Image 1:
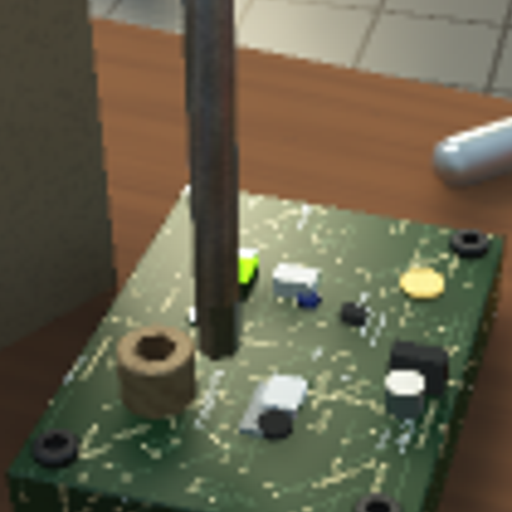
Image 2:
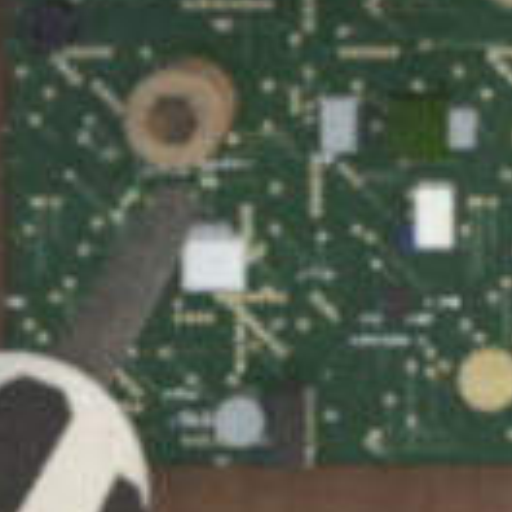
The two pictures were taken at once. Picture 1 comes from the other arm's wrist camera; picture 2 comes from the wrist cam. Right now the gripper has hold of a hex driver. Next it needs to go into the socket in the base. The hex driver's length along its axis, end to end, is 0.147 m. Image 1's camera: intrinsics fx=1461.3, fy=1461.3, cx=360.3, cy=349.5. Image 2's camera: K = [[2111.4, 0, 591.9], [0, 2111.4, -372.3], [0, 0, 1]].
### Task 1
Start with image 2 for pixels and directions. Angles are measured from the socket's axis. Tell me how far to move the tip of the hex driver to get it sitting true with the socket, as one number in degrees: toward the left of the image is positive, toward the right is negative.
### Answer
-2.0°
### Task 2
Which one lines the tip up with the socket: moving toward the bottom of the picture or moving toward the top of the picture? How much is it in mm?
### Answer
10.0 mm up
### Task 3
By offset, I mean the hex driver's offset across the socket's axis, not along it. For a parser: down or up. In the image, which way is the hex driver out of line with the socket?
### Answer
down
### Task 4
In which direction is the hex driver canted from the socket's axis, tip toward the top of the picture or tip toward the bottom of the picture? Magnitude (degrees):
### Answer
0.2° down
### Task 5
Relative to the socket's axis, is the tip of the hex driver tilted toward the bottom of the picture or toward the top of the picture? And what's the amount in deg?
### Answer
0.2° down
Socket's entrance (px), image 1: (154, 348)
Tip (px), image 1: (219, 349)
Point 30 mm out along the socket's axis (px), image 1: (141, 177)
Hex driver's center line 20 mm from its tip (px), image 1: (215, 235)
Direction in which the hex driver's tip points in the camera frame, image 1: [-0.03, 0.79, 0.61]
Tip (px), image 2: (173, 209)
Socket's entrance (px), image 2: (172, 121)
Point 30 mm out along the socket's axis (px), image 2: (114, 189)
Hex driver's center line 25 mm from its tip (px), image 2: (134, 275)
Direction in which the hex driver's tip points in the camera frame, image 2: [-0.04, 0.00, 1.00]
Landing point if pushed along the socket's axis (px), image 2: (176, 206)
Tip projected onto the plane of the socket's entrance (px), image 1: (219, 358)
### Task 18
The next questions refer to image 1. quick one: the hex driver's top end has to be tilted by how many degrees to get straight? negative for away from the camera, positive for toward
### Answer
+1.9°
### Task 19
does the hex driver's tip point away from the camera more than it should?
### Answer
no
